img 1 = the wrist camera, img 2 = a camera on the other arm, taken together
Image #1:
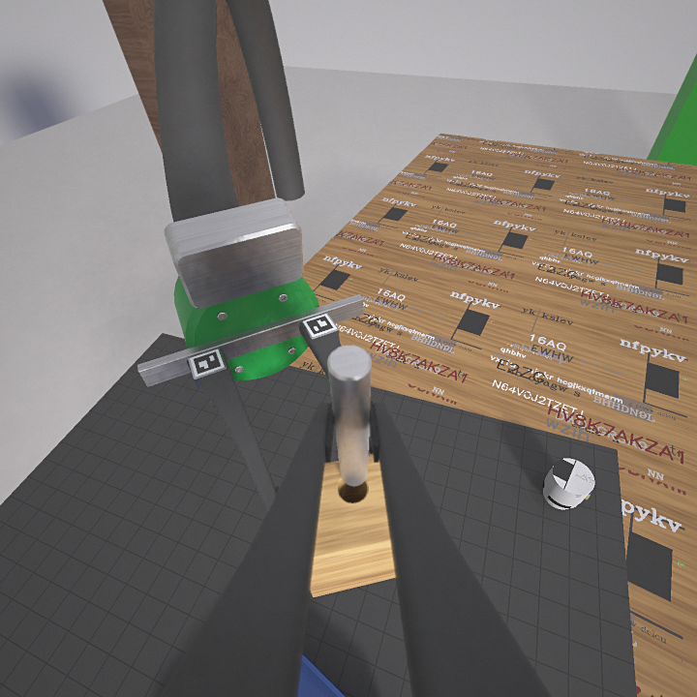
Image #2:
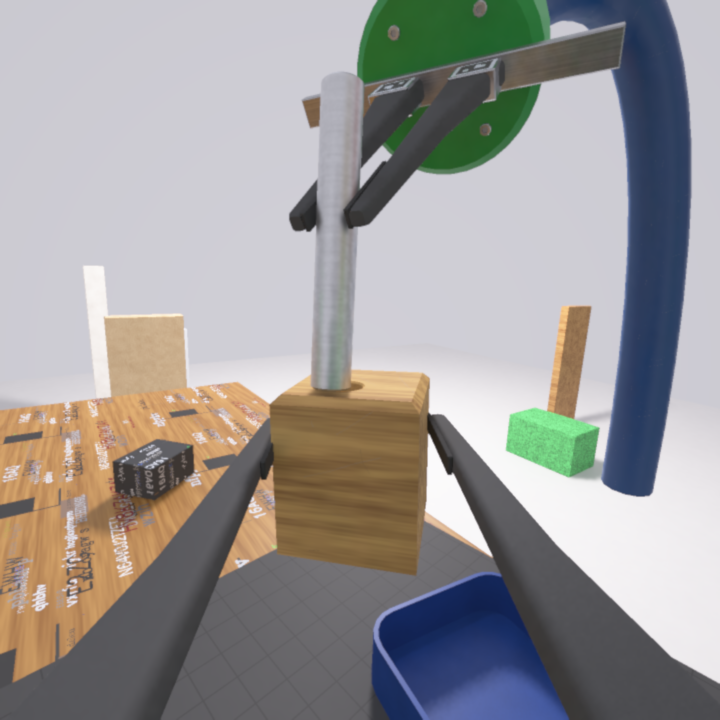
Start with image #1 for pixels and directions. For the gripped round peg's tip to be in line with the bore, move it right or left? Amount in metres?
Left, 0.001 m

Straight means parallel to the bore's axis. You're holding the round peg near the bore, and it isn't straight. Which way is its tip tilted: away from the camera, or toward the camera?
away

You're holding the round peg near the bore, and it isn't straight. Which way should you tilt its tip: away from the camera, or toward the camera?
toward

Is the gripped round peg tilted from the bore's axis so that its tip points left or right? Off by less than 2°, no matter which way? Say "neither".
neither

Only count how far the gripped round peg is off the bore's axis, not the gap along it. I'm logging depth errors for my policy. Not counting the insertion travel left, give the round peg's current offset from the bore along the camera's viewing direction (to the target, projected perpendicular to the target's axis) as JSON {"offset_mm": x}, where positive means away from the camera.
{"offset_mm": 6}
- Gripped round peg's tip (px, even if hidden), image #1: [354, 473]
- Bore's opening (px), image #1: [352, 487]
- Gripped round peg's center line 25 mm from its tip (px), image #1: [352, 446]
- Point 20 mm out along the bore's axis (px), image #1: [352, 462]
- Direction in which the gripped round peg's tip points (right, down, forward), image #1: [0.03, 0.60, 0.80]
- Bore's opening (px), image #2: [342, 385]
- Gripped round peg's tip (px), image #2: [330, 388]
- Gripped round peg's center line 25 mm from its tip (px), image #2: [334, 289]
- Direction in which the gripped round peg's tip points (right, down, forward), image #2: [-0.05, 0.99, 0.10]
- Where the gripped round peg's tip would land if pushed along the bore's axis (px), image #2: [330, 390]
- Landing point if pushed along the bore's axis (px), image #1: [354, 473]
